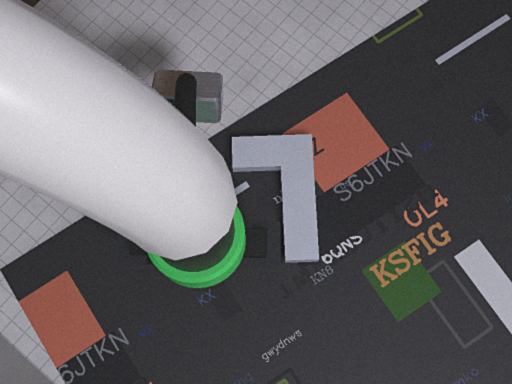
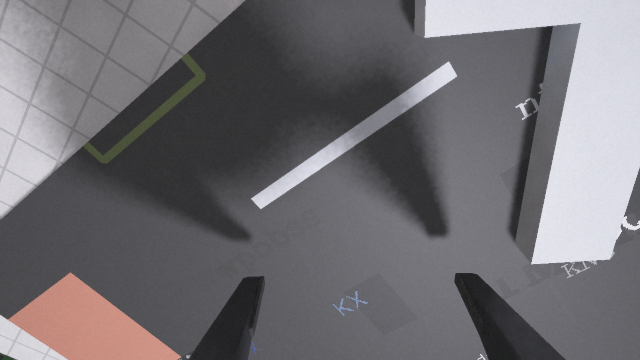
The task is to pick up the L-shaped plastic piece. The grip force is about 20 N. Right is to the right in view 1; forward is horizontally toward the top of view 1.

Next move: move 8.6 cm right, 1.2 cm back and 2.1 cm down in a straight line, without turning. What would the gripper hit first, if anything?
The table
